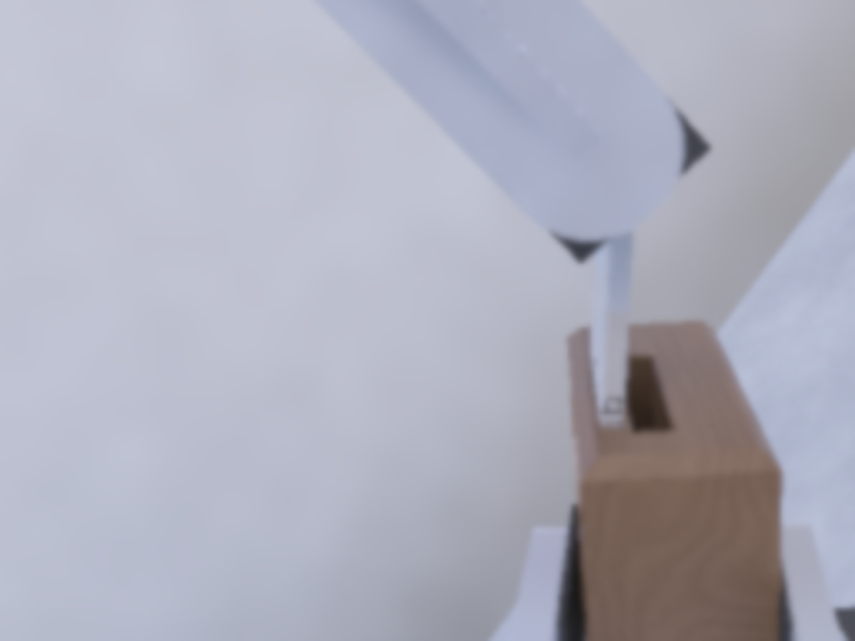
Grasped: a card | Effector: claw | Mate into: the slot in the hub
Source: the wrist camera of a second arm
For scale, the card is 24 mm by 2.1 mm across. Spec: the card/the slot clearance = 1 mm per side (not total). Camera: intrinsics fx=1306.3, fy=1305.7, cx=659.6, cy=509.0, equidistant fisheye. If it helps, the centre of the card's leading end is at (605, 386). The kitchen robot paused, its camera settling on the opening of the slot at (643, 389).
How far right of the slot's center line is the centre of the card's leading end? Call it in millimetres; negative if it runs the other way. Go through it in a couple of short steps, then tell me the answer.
Leading end at (605, 386), slot at (643, 389)
Gap along the axis ≈ 1.2 mm
Pushed straight in, it lands at (605, 396)
Its miss has a component of 37.6 px left
Scale that way ≈ 9.39 px/mm
Offset = 37.6 / 9.39 = 4.0 mm
Answer: -4.0

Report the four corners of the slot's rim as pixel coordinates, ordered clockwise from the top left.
(616, 355), (652, 353), (674, 429), (632, 432)

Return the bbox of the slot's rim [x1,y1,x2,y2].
[616, 353, 674, 432]

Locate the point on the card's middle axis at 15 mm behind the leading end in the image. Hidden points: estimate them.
(612, 247)

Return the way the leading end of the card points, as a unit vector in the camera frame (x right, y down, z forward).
[-0.06, 0.91, 0.42]

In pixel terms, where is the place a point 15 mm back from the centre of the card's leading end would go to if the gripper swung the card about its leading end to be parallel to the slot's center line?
(599, 247)
